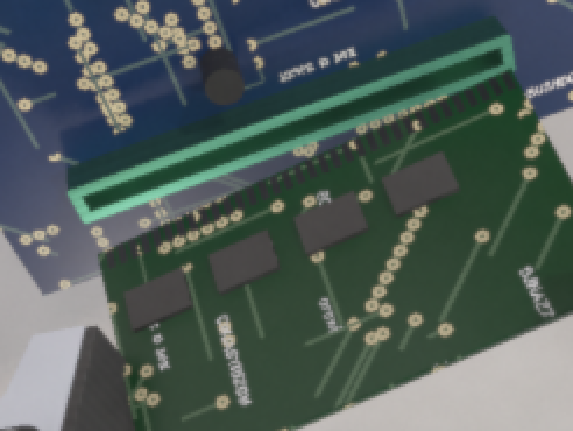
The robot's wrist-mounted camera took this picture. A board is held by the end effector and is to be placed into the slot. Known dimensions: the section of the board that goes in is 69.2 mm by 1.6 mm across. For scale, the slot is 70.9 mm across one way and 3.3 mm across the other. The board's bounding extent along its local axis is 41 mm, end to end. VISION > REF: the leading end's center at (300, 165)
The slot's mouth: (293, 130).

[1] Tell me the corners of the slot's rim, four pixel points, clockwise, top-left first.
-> (81, 196), (501, 46), (504, 64), (90, 212)
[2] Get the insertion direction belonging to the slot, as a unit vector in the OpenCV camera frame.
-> [-0.22, -0.66, 0.71]
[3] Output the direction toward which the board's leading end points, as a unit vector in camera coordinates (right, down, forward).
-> [-0.29, -0.82, 0.49]
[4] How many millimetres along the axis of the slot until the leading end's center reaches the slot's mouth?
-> 10.0 mm
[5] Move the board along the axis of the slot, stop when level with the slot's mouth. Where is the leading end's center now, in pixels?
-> (289, 131)
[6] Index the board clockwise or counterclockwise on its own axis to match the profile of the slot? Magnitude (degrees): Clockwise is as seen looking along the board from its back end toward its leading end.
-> Clockwise, 6°
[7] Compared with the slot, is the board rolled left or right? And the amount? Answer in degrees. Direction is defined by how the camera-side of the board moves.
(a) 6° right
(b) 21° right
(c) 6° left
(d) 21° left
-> c
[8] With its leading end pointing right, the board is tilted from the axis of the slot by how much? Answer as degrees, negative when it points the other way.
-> -1
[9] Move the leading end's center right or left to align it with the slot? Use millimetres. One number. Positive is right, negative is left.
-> 0.7
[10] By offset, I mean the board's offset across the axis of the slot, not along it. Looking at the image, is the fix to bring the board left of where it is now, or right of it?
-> The fix is to bring it right.
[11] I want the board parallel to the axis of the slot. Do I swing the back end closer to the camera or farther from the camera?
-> Closer
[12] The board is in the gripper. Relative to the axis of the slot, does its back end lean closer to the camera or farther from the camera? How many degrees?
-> Farther, 16°
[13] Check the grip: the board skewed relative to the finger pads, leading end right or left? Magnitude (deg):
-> Left, 16°
